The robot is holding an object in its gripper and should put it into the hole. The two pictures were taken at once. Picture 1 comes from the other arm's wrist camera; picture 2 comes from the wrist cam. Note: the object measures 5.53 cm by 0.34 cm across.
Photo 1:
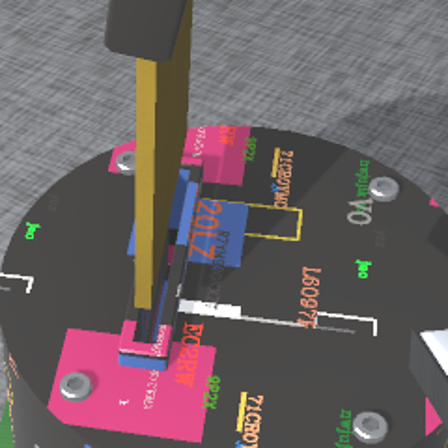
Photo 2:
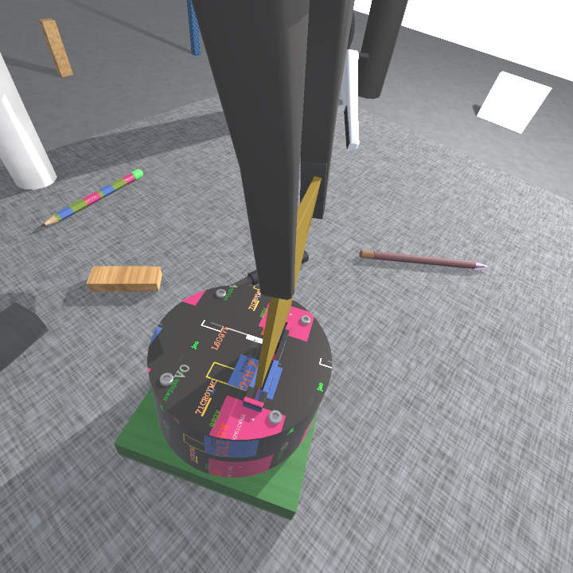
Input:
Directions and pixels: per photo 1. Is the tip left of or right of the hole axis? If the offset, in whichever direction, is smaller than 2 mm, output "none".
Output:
none
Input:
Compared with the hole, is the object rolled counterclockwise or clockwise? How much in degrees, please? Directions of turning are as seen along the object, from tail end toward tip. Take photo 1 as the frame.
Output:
0°
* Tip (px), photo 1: (162, 216)
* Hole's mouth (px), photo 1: (163, 247)
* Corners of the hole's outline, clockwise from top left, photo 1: (171, 163), (190, 165), (155, 343), (133, 340)
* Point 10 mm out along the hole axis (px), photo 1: (164, 216)
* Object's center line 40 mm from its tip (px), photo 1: (166, 72)
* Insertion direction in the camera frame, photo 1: [0.06, 0.66, 0.75]
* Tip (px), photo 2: (273, 345)
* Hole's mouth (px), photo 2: (270, 356)
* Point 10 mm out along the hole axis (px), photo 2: (272, 345)
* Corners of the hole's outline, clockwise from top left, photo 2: (280, 320), (287, 322), (258, 400), (250, 397)
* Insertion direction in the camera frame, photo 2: [-0.16, 0.74, 0.65]
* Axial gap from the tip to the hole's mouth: 10.4 mm
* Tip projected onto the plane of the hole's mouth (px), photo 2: (271, 355)
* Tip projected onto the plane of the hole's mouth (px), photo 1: (161, 248)
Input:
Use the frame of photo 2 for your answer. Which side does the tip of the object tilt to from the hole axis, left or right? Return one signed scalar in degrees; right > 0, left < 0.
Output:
0
